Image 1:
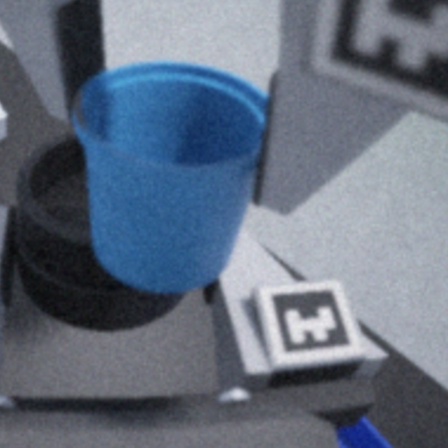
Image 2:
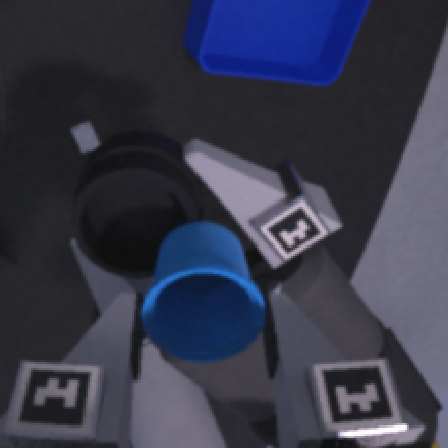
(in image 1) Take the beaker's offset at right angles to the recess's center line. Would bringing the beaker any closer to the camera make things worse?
Yes
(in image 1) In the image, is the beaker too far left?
No
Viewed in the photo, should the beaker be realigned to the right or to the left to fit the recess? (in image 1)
Left
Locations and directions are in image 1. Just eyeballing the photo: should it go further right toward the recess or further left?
It should go further left.
